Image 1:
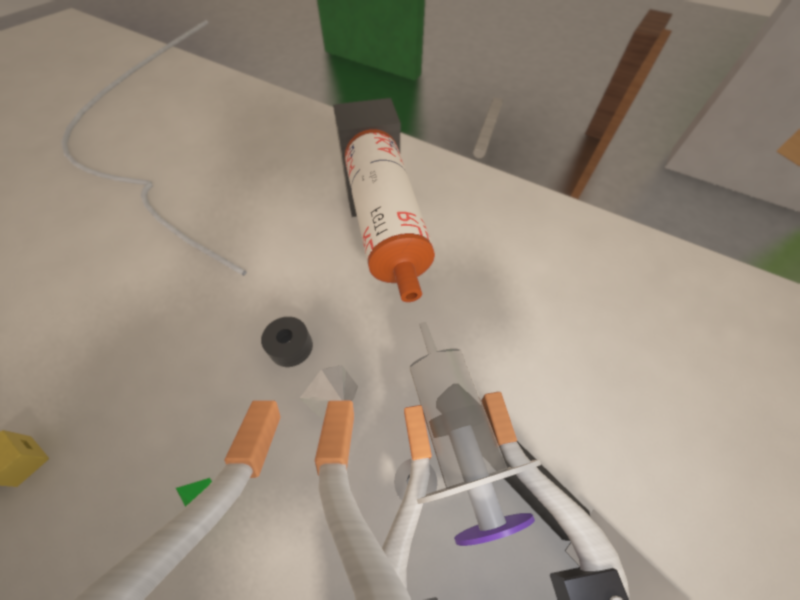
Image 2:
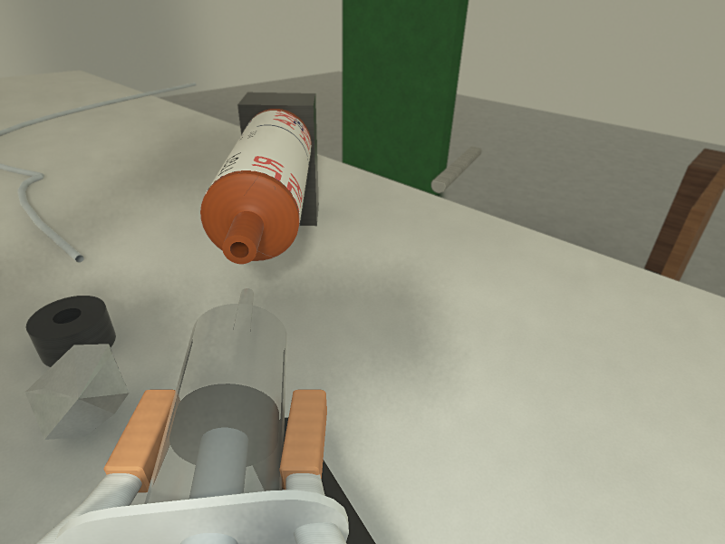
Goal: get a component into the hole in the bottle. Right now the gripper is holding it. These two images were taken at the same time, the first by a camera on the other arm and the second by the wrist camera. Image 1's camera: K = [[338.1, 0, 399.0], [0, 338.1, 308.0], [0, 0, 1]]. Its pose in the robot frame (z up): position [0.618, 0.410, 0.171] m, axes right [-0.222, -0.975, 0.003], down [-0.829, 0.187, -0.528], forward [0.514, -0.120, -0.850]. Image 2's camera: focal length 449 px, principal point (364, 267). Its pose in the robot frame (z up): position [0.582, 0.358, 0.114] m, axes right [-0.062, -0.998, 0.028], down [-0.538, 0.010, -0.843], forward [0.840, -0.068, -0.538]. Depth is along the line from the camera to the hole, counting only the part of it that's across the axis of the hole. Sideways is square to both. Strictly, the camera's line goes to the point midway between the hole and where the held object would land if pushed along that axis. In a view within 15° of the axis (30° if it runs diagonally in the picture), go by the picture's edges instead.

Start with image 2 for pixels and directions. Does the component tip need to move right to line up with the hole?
No

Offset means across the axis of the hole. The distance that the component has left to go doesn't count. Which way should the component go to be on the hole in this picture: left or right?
left

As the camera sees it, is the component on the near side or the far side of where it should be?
the far side

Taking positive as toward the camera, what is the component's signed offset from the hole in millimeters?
-6.7 mm

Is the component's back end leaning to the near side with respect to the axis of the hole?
No

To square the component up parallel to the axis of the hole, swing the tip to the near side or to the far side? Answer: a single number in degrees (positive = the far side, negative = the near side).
2

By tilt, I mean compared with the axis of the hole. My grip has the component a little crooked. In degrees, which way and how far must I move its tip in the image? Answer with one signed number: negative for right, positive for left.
-5°

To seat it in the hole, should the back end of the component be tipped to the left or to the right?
left
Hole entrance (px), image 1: (411, 296)
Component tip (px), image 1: (422, 323)
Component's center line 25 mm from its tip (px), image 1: (441, 375)
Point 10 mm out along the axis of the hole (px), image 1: (417, 315)
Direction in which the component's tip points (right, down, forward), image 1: [-0.27, -0.85, 0.45]
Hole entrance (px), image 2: (239, 249)
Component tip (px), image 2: (247, 293)
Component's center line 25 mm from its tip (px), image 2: (237, 359)
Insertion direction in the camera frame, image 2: [-0.05, -0.54, 0.84]
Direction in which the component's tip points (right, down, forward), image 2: [-0.11, -0.59, 0.80]
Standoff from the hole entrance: 10.3 mm
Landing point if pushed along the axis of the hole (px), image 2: (253, 273)
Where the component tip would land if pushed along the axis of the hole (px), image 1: (417, 304)
